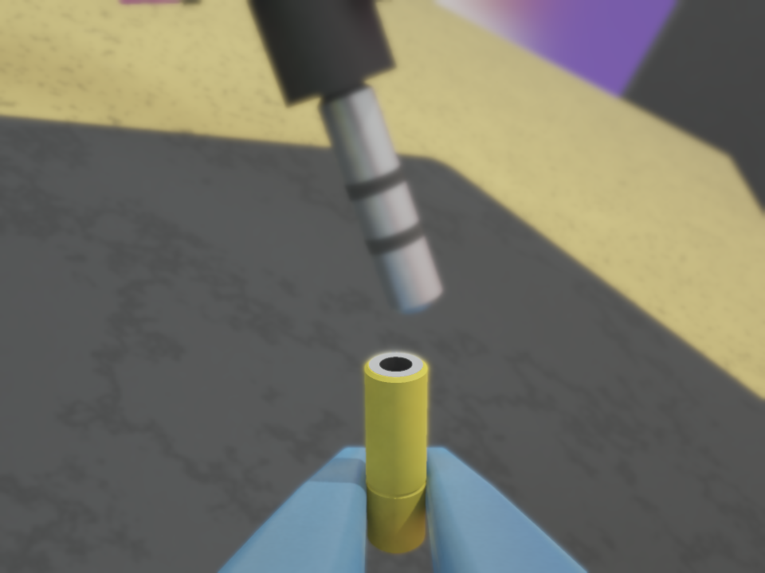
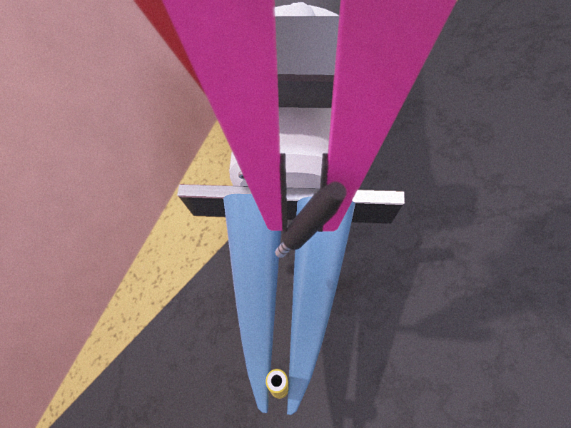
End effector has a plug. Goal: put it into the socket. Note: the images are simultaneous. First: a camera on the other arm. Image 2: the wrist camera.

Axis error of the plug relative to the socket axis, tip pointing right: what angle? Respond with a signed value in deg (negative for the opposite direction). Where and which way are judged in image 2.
-18

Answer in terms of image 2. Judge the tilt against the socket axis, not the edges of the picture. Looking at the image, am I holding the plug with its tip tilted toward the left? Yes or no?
Yes

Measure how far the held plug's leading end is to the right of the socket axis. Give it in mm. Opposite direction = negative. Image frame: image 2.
1.7

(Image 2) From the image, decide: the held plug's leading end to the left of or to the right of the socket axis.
right

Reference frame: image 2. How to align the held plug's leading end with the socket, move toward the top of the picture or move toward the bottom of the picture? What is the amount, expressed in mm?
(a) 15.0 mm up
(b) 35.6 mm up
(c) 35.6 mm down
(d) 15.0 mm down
c

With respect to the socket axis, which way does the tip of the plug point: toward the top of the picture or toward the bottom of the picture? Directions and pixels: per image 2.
up

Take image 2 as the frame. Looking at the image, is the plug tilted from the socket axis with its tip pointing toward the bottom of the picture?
no
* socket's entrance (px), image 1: x=395, y=364
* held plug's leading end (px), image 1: x=418, y=305
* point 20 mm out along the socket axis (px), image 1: x=395, y=192
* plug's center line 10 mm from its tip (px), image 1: x=364, y=153
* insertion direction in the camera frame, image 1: [0.01, 0.93, 0.38]
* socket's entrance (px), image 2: x=276, y=380
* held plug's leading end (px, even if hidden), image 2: x=279, y=253
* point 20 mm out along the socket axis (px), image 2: x=273, y=372
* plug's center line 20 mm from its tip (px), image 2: x=299, y=231
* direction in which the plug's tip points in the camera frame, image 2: [-0.29, 0.39, 0.87]
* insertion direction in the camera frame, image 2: [0.03, 0.51, 0.86]
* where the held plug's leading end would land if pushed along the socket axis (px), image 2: x=282, y=277
